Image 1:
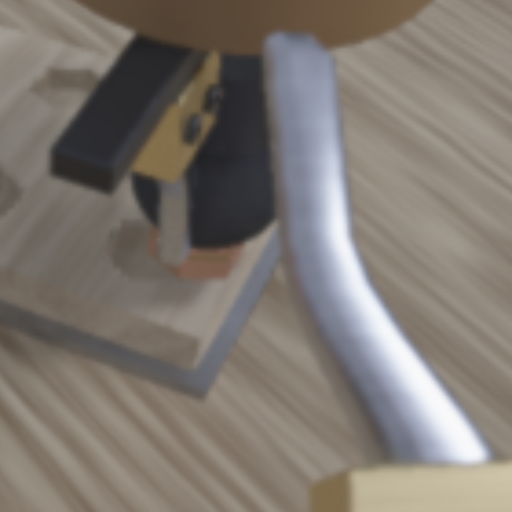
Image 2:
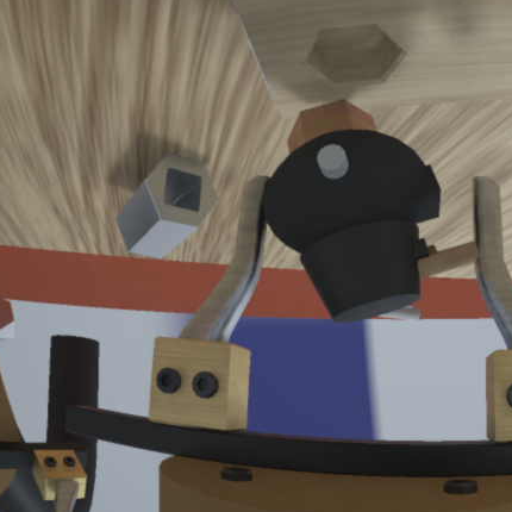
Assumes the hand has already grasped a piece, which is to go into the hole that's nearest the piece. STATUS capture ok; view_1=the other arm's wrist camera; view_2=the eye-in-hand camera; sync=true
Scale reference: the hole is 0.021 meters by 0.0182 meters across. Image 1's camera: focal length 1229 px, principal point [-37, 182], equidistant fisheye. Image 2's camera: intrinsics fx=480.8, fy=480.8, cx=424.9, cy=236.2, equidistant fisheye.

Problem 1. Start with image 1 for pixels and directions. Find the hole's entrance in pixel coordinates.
[150, 248]
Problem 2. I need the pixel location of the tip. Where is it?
[194, 256]
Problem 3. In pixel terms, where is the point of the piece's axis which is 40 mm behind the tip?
[230, 77]
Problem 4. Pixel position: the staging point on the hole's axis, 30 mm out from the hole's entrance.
[162, 135]
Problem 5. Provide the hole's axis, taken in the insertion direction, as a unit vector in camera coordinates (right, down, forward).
[0.01, 0.79, 0.62]
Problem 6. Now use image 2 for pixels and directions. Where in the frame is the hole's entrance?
[353, 58]
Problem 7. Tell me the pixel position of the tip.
[328, 125]
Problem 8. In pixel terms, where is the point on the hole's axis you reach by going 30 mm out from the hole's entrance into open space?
[359, 183]
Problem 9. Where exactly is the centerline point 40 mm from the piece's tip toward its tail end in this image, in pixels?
[372, 294]
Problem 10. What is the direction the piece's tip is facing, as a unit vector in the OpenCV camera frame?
[-0.29, -0.90, 0.31]
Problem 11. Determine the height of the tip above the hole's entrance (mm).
8.5 mm
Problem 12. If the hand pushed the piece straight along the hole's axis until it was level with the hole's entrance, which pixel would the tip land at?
[328, 95]
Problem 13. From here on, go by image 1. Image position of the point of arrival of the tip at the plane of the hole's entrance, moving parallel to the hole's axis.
[190, 287]
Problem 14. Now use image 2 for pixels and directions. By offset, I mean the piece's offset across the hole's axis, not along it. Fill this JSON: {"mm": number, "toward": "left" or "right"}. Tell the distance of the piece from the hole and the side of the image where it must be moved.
{"mm": 5.7, "toward": "right"}
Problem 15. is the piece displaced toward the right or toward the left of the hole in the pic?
toward the left
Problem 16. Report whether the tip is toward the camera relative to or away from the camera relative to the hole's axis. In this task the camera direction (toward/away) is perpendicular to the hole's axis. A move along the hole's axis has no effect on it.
away
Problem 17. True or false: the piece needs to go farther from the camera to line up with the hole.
False
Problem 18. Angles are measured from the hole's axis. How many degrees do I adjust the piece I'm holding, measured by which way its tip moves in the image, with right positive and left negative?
11°
